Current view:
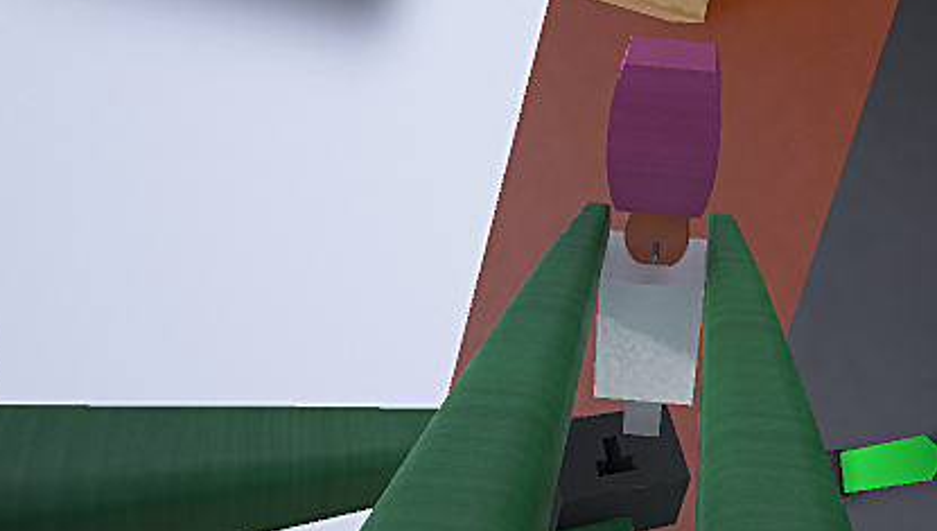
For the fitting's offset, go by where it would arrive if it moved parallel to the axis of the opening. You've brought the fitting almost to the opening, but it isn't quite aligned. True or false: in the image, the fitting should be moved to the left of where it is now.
True
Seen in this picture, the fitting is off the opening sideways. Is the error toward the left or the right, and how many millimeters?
Toward the right, 3.9 mm
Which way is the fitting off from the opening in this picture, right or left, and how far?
Right, 3.9 mm
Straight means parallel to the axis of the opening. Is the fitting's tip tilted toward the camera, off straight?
Yes.
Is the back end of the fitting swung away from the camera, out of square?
Yes
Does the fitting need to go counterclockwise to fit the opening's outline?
Yes
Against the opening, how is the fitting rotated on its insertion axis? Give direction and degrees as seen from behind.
Clockwise 21°
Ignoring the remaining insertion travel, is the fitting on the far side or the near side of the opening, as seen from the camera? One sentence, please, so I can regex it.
It is on the far side.
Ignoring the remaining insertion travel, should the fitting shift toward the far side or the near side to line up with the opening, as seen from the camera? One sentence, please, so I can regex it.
It should shift toward the near side.
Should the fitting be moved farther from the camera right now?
No
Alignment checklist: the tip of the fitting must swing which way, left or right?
left
